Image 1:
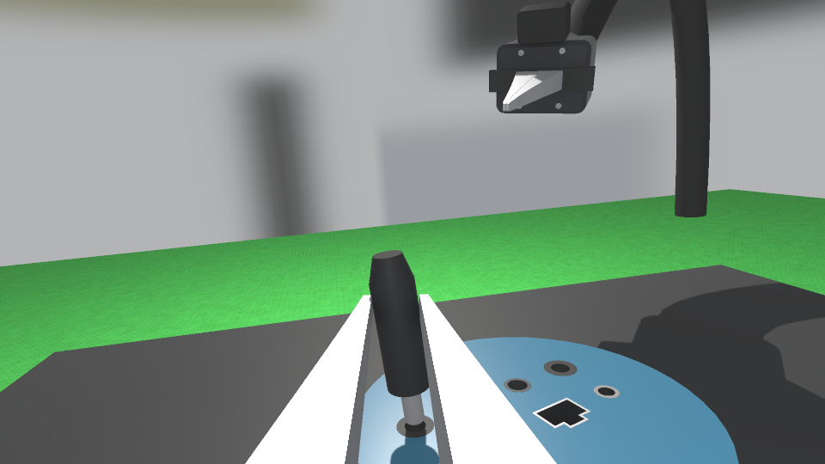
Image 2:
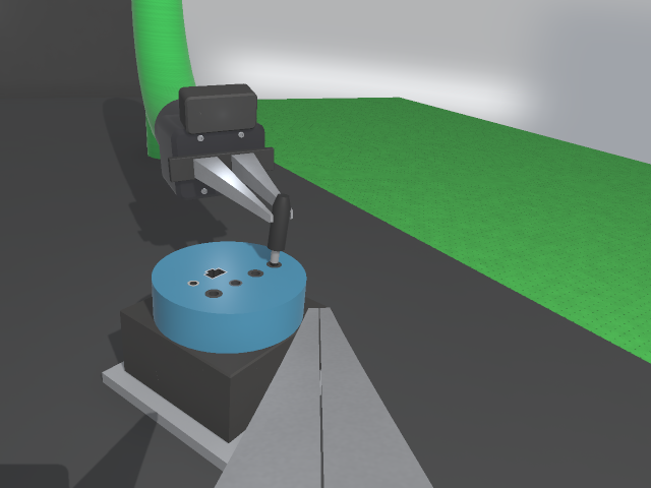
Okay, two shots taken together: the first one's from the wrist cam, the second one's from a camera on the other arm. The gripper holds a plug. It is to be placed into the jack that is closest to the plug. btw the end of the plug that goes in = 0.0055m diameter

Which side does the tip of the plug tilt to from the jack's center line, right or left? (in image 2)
Left

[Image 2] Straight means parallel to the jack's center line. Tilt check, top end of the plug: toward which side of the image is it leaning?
Right

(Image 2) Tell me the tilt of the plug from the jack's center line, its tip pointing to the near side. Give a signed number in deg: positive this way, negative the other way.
+1.7
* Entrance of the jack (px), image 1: [415, 425]
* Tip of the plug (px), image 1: [415, 421]
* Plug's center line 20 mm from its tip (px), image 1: [403, 354]
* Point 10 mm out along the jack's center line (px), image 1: [412, 392]
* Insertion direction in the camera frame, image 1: [0.08, 0.98, 0.20]
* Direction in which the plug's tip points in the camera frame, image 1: [0.16, 0.97, 0.20]
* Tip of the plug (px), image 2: [274, 262]
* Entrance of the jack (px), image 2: [274, 264]
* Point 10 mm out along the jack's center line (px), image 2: [274, 251]
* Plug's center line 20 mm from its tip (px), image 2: [277, 235]
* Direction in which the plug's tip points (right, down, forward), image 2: [-0.16, 0.91, 0.38]
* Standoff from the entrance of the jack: 1 mm
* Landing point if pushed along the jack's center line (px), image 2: [273, 264]
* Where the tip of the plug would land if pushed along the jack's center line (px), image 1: [415, 425]

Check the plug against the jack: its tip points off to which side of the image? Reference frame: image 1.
Right

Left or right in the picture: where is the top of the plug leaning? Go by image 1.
Left
